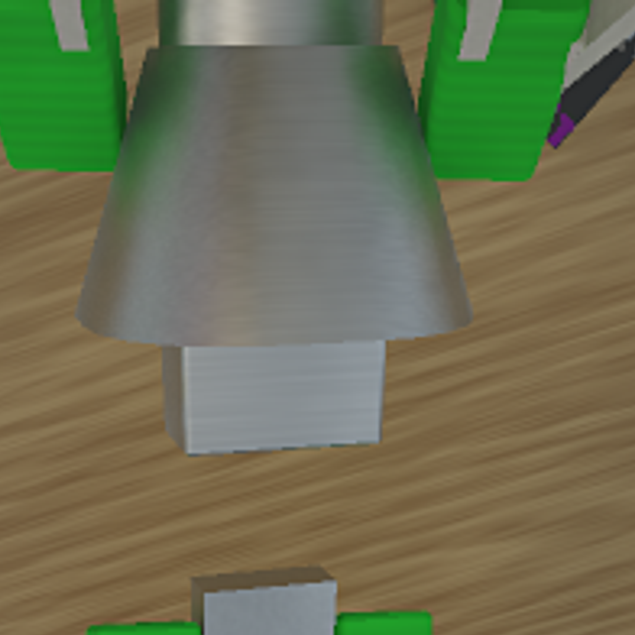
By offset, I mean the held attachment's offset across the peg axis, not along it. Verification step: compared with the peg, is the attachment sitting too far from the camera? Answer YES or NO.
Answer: YES
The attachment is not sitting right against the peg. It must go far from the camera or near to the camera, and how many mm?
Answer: Near to the camera, by 5.3 mm.
